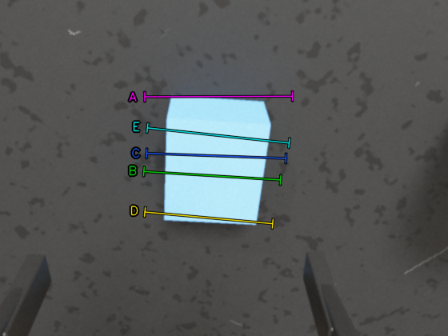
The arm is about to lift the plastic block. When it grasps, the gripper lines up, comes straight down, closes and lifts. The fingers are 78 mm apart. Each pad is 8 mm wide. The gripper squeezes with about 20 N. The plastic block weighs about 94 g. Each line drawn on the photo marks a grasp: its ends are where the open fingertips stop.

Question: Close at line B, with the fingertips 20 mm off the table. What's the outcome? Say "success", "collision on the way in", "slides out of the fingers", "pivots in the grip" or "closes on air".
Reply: success
